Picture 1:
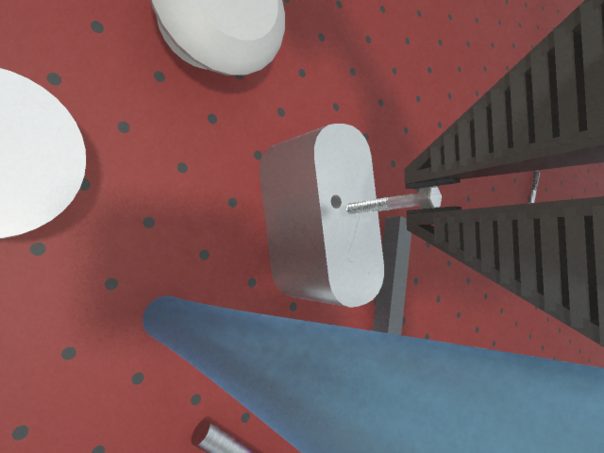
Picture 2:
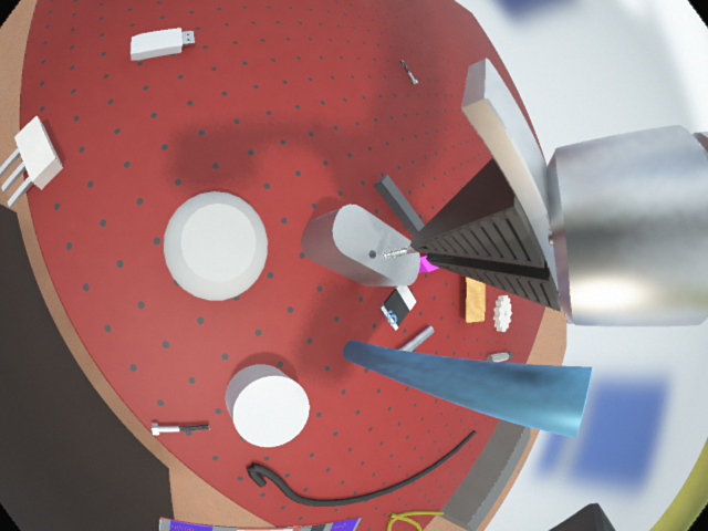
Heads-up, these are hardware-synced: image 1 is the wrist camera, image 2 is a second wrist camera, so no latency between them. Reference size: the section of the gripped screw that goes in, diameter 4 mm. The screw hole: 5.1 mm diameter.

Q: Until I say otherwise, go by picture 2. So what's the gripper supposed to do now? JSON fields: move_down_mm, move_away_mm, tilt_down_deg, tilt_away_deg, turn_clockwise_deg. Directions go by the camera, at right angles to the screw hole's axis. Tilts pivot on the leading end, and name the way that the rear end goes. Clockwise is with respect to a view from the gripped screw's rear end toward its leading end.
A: {"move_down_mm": -1.7, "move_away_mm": -2.5, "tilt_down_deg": 4, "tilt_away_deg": -1, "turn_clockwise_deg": 0}
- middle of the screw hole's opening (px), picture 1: (336, 201)
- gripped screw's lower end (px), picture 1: (349, 208)
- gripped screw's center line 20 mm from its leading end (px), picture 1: (397, 202)
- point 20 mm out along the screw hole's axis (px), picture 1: (377, 196)
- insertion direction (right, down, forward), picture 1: [-0.60, 0.05, 0.80]
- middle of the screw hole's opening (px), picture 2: (372, 254)
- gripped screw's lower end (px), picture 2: (384, 255)
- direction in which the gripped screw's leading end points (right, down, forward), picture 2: [-0.60, 0.13, 0.79]
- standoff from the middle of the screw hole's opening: 6.7 mm
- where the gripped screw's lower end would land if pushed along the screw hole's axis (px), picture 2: (376, 256)
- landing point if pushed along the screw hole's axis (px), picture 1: (336, 210)

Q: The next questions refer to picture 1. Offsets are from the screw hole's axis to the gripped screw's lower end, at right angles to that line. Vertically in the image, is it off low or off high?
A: Low

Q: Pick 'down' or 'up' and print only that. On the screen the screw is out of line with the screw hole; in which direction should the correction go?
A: up
